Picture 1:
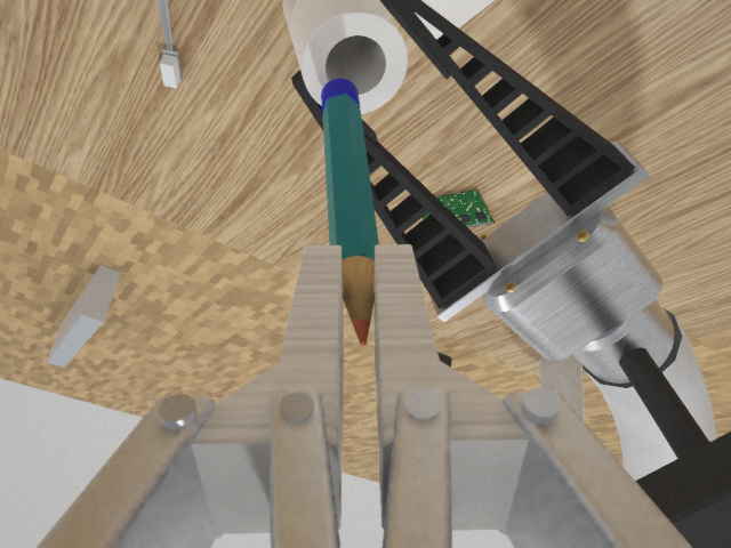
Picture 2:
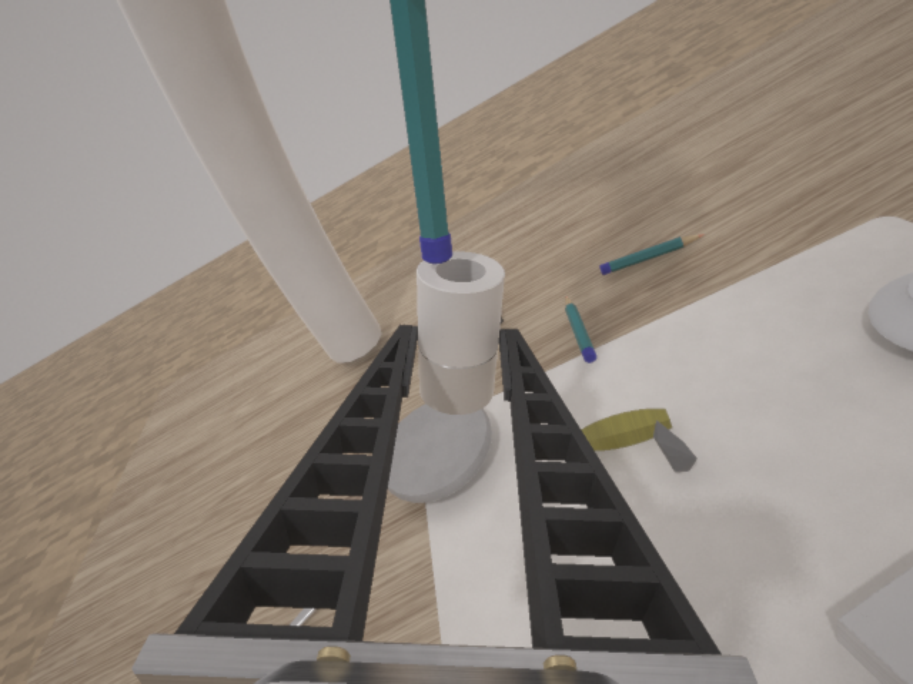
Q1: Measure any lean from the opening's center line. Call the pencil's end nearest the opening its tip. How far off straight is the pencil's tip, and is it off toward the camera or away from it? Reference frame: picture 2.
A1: 3°, toward the camera
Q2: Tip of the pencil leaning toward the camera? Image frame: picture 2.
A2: Yes
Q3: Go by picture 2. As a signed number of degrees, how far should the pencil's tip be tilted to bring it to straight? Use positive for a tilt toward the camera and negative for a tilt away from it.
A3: -3°
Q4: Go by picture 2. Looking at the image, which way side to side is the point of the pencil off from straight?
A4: Right
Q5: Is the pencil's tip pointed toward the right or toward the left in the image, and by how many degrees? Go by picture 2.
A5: Toward the right, 7°
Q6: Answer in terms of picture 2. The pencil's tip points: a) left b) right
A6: b
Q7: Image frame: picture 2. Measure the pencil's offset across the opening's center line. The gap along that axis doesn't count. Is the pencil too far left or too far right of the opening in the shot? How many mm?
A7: Left, 8 mm
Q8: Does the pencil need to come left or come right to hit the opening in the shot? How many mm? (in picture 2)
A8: Right, 8 mm
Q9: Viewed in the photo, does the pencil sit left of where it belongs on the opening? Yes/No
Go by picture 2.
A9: Yes
